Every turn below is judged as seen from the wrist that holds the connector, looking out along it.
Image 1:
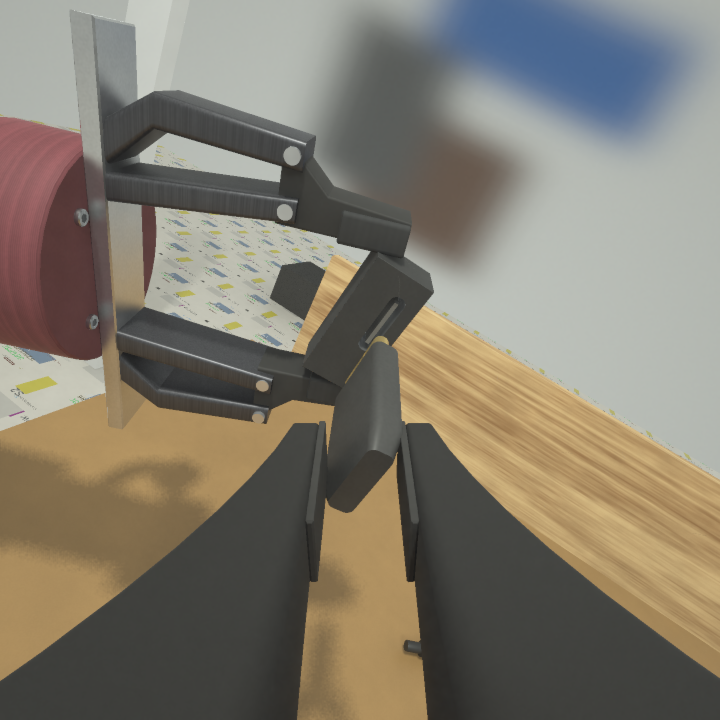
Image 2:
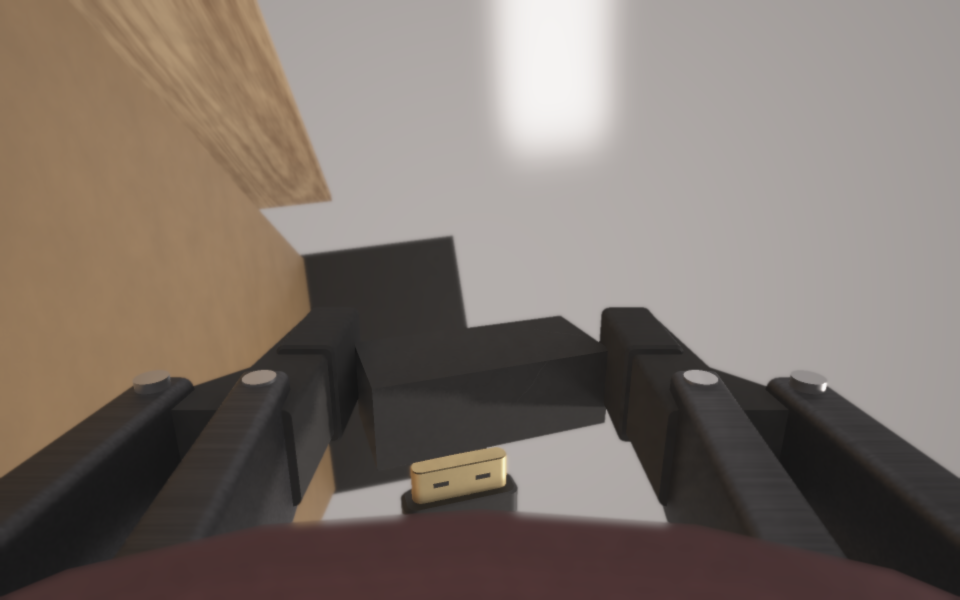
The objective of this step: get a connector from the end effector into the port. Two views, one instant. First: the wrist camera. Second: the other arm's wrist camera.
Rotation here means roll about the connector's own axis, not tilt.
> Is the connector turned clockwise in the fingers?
Yes
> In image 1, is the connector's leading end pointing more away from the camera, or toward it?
Away
